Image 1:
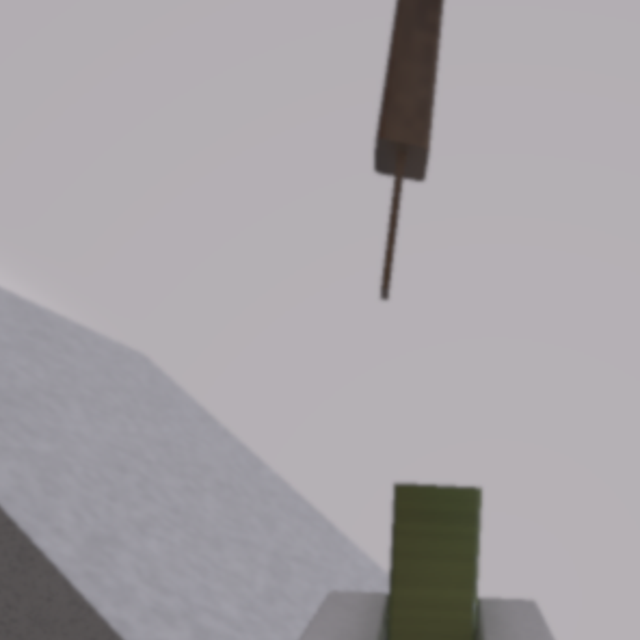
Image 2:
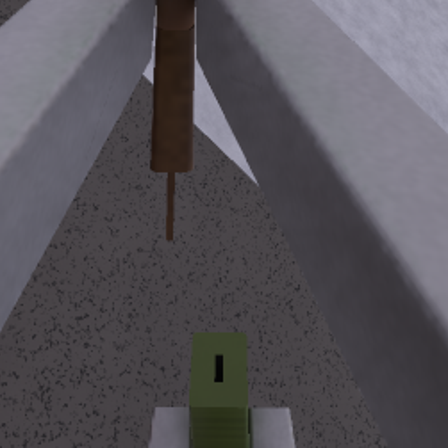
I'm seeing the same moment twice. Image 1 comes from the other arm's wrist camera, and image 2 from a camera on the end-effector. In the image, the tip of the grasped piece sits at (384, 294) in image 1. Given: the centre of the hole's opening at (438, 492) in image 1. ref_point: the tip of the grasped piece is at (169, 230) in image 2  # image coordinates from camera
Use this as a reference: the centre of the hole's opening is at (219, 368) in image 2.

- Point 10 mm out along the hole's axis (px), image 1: (442, 390)
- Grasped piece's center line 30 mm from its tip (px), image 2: (174, 51)
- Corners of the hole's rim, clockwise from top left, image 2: (215, 354), (223, 354), (223, 382), (214, 382)
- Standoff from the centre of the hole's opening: 21.0 mm
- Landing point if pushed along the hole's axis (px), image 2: (177, 332)
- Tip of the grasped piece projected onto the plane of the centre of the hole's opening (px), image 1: (375, 496)
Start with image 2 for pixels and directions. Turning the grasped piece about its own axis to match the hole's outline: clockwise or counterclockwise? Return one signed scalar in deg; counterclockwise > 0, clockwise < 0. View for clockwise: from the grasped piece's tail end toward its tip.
-5
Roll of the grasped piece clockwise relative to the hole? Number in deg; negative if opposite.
-5
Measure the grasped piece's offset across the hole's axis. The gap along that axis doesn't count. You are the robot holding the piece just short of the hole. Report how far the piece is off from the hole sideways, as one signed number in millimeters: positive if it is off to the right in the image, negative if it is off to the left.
-5.9 mm
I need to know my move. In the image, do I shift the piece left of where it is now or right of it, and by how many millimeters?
Right of it, 5.9 mm
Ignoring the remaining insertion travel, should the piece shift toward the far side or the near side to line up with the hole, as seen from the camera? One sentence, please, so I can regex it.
It should shift toward the near side.
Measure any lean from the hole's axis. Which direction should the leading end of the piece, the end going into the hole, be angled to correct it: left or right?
right
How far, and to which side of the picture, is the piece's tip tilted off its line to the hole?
4° to the left
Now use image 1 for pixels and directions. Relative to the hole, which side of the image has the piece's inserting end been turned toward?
Left
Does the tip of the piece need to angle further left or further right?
Further right
